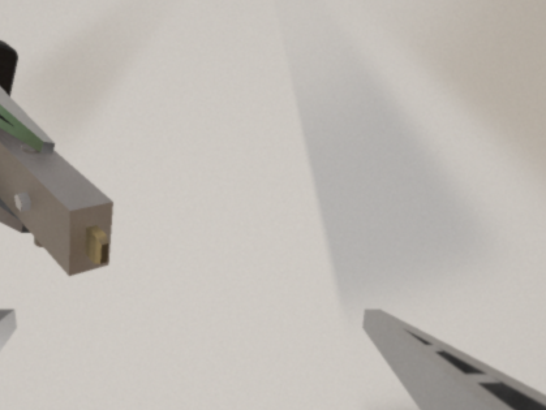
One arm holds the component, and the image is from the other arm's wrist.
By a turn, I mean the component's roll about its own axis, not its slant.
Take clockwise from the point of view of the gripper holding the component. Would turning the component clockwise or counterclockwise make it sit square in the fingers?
counterclockwise
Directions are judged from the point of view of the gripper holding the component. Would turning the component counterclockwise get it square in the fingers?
yes
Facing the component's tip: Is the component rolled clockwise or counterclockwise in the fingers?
counterclockwise
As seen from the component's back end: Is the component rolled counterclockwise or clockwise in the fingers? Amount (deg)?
clockwise, 17 degrees
